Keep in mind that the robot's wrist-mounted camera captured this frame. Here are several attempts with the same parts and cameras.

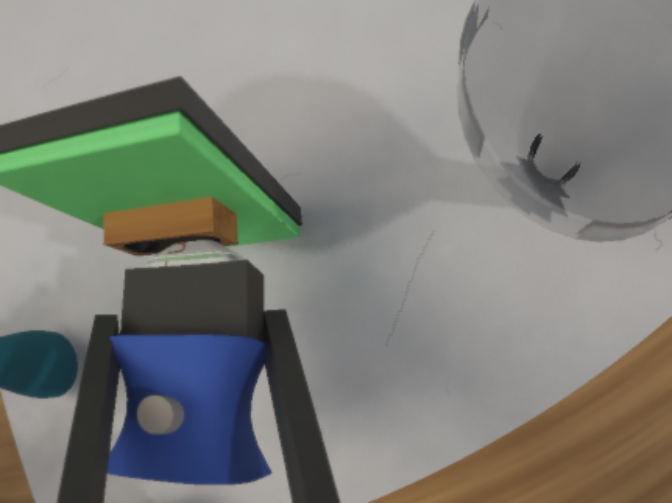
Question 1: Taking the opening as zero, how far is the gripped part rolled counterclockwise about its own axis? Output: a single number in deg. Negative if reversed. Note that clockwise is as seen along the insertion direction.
-2
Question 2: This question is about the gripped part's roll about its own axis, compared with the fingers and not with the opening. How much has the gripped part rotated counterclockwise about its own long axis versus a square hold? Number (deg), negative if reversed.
22
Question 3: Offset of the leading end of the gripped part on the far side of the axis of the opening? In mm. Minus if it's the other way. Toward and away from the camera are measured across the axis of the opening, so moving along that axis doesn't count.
-2.0
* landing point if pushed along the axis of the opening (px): [195, 242]
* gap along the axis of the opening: 0.5 mm

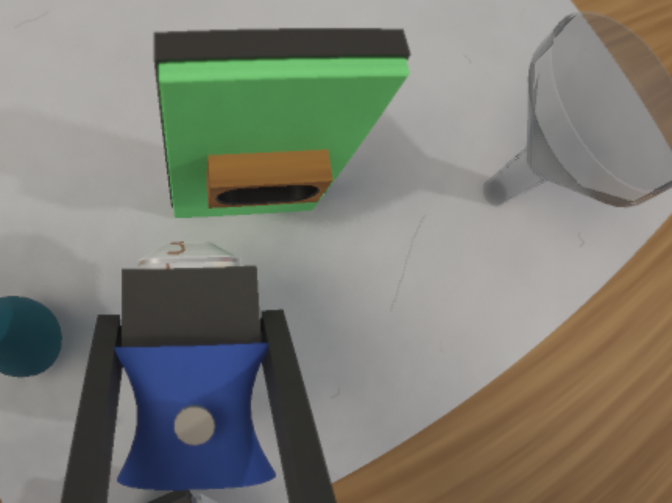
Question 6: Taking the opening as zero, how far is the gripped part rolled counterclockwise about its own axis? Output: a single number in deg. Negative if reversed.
0
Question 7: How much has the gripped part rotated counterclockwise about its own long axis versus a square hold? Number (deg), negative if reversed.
0
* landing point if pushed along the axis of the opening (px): [186, 200]
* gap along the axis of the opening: 10.0 mm

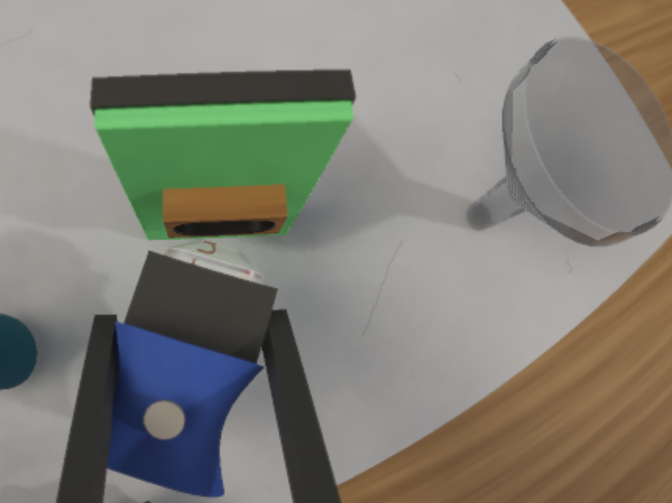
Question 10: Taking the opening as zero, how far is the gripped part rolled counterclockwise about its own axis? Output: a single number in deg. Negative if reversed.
-2
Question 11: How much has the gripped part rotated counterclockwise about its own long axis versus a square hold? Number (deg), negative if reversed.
0
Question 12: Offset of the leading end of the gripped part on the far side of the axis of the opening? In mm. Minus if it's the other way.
-3.0
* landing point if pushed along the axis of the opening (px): [219, 225]
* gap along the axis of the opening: 5.1 mm

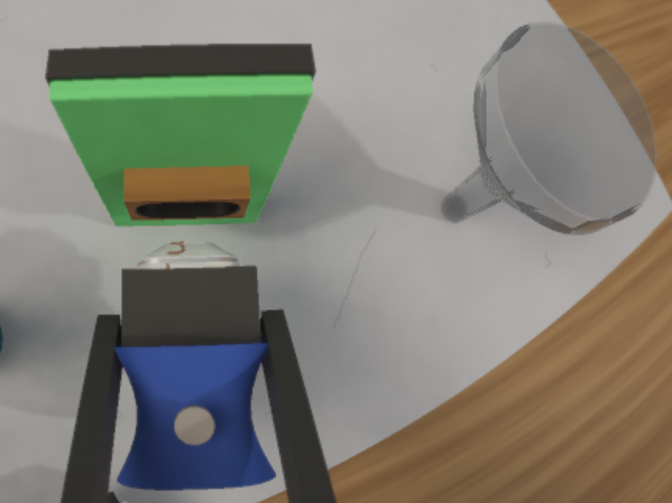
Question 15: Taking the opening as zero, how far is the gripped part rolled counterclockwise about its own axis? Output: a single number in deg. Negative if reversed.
0
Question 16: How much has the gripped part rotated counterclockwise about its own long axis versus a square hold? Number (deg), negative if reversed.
0
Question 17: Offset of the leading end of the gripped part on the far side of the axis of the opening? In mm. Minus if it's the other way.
0.0
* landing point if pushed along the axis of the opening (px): [187, 210]
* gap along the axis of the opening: 7.7 mm

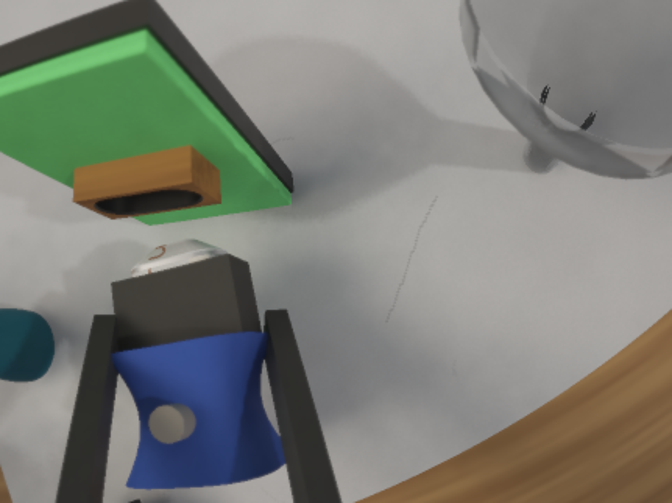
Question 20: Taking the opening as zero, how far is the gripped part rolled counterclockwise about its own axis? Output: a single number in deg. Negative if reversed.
1
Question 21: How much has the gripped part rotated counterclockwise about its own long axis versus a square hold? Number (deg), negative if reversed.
25
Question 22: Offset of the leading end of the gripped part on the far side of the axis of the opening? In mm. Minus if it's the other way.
10.4
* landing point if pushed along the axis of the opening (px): [174, 216]
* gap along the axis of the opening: 6.5 mm

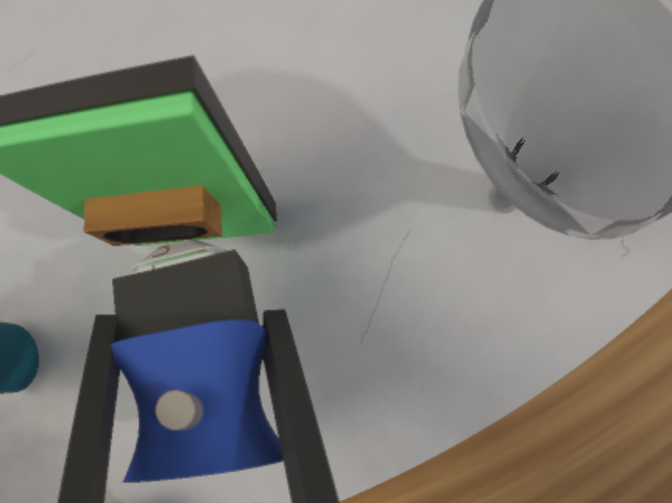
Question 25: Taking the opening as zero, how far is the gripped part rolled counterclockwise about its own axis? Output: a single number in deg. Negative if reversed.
0
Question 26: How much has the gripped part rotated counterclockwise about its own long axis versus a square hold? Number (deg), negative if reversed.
18
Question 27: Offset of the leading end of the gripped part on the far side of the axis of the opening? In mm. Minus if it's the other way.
4.4
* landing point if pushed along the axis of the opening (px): [177, 239]
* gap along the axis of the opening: 1.9 mm

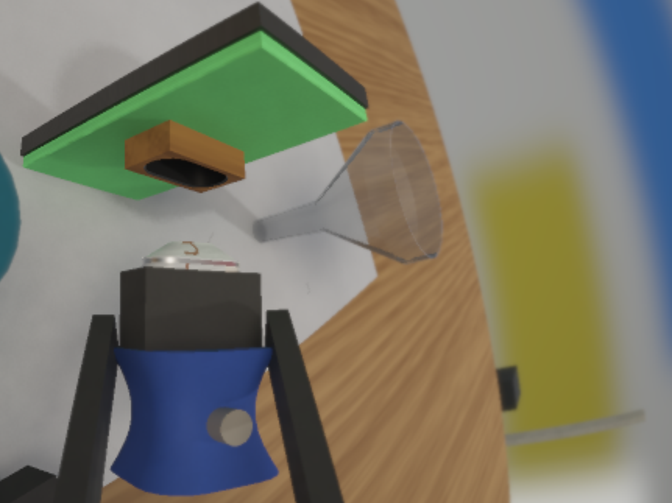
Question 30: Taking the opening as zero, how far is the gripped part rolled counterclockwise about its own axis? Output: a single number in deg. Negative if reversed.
16
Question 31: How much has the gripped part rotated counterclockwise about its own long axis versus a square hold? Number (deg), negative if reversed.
-30
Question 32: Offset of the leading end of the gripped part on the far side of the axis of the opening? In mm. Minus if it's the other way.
-7.2
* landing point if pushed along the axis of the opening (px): [189, 163]
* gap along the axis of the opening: 18.8 mm

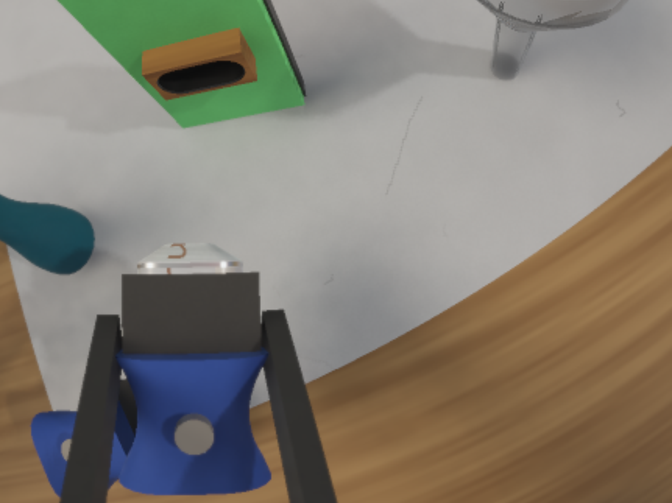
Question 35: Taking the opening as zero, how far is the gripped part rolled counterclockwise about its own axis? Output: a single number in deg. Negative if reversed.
-22
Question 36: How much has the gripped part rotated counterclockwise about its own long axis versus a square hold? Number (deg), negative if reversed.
0
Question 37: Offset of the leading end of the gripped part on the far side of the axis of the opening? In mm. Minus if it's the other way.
-7.8
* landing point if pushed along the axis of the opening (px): [184, 62]
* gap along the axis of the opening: 45.2 mm
